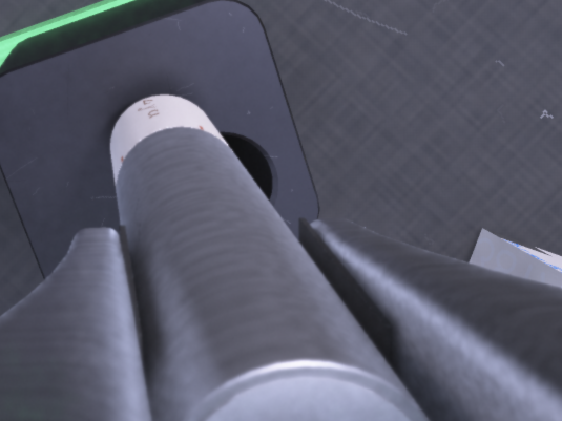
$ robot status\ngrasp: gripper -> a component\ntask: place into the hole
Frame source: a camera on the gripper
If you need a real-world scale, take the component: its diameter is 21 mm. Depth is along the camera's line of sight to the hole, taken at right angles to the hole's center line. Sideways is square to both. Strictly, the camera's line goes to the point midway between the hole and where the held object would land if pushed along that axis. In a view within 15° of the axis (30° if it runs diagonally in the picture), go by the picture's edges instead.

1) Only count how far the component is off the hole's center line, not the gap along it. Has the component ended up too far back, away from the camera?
No

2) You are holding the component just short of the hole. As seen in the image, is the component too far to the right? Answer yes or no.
No

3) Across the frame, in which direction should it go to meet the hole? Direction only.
right

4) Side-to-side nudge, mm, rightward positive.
6.8 mm
